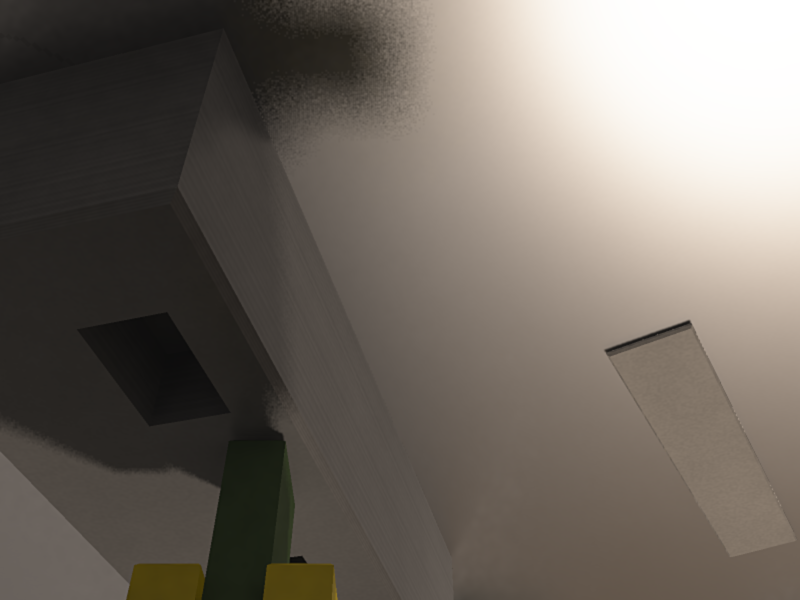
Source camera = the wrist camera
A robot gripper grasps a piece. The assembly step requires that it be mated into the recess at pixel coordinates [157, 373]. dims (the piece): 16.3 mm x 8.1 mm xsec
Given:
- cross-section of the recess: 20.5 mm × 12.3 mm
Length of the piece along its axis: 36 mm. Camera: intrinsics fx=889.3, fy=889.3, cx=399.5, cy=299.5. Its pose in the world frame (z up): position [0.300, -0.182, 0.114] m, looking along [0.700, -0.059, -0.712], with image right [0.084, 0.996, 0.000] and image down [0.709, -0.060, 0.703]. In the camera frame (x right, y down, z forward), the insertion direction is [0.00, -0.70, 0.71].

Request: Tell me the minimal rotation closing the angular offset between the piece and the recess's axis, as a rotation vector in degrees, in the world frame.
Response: [0, 1, 0]
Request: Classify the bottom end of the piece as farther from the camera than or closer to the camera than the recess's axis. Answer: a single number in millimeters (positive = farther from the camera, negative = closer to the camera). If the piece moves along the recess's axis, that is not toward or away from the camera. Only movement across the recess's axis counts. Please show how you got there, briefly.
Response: Tip at (263, 469), recess at (157, 373)
Gap along the axis ≈ 0.2 mm
Pushed straight in, it lands at (264, 468)
Its miss has a component of 77.8 px farther from the camera
Scale that way ≈ 4.3 px/mm
Offset = 77.8 / 4.3 = 18.1 mm
Final answer: 18.1
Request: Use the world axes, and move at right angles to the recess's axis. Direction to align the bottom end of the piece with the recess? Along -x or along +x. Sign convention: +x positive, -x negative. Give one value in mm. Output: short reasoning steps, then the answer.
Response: Move right ≈ -16.8 mm, along [0.33, 0.94, 0.00]
Move farther from the camera ≈ -18.1 mm, along [0.94, -0.33, 0.00]
x: -16.8 × 0.33 + -18.1 × 0.94 = -22.6 mm
Final answer: -22.6
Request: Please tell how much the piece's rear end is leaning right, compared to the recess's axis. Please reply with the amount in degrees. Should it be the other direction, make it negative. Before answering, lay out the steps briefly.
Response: Tip at (263, 469)
10 mm back along its center line: (256, 529)
If it were straight, that would be at (256, 529)
The difference has a component of 0.3 px left
At about 7.15 px/mm, that's 0.3 / 7.15 = 0.0 mm
Its rear end leans asin(0.0 / 10) = 0° that way
Final answer: 0
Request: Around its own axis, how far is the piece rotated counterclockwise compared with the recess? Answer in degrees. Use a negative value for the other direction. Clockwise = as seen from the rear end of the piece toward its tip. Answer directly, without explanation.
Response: -15
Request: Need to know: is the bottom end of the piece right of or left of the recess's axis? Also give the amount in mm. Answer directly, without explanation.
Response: Right, 16.8 mm
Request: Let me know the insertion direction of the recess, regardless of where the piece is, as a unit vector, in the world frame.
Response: [0.00, 0.00, -1.00]
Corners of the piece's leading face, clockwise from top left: (236, 439), (280, 439), (289, 497), (248, 497)
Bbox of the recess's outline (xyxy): [76, 312, 230, 426]
